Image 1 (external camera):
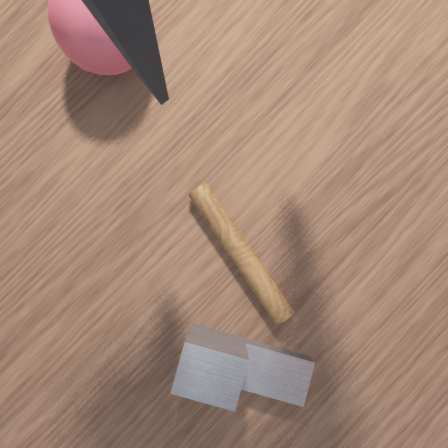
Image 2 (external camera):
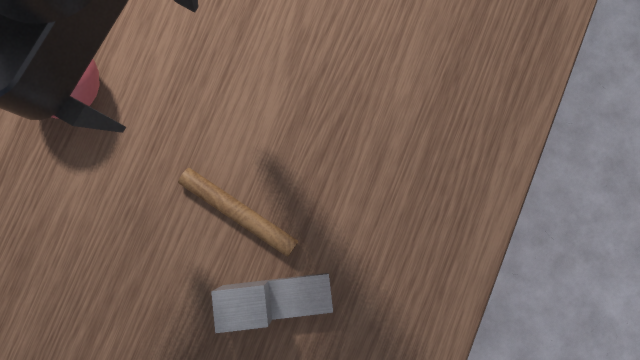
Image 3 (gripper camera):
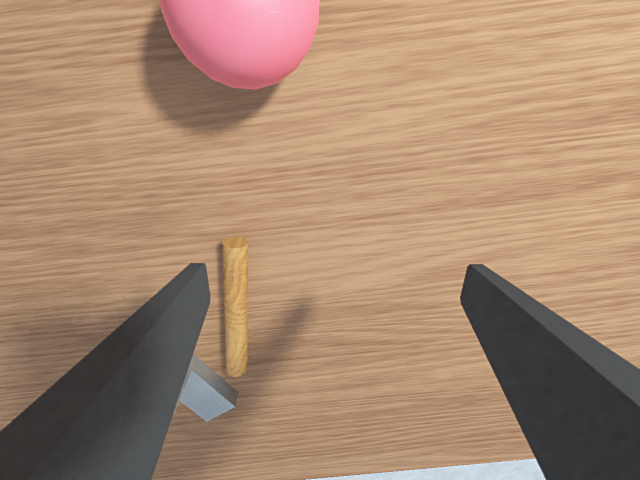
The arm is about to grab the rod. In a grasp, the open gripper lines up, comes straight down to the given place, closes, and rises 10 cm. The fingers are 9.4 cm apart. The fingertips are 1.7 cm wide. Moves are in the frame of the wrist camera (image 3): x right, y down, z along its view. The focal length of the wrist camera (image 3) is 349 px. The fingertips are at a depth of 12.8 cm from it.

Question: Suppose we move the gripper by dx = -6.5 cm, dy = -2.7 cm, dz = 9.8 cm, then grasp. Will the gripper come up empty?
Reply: Yes.

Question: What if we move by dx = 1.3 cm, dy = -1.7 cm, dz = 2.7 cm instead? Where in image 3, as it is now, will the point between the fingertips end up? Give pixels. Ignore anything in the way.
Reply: [363, 235]

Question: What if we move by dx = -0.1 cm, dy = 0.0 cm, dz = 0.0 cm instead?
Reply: [333, 281]

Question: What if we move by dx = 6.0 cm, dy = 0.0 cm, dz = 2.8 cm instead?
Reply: [467, 274]

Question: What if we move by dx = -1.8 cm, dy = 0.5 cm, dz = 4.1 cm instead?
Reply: [296, 282]

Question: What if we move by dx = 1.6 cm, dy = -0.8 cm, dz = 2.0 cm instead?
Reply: [371, 256]

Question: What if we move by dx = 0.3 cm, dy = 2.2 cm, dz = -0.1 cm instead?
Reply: [345, 343]

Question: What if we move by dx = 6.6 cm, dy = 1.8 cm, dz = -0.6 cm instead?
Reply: [525, 335]

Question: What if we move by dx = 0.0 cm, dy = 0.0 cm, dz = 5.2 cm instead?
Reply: [332, 269]
